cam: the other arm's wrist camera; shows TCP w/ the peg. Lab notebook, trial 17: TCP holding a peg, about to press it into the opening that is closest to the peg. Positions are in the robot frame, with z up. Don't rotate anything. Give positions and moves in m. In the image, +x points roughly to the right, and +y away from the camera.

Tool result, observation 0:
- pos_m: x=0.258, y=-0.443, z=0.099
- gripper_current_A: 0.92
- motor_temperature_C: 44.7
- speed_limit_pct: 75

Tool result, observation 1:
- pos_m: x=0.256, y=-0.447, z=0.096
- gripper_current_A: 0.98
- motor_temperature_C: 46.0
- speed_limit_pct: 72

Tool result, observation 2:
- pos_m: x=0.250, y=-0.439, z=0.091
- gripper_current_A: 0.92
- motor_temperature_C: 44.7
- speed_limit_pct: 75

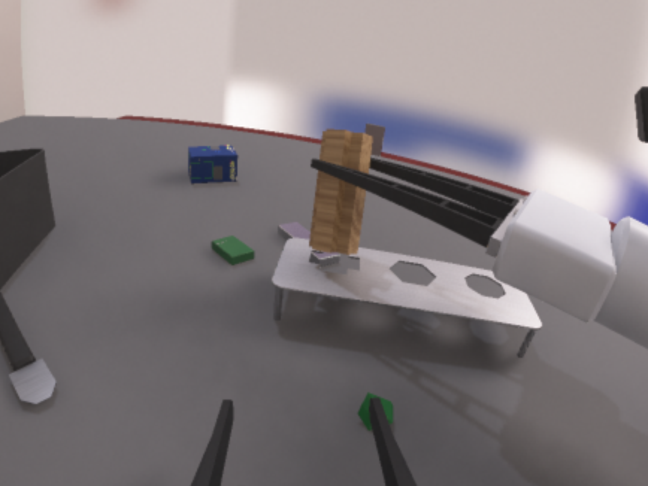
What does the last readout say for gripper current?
0.92 A
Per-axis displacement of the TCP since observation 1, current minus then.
x=-0.006, y=0.008, z=-0.005
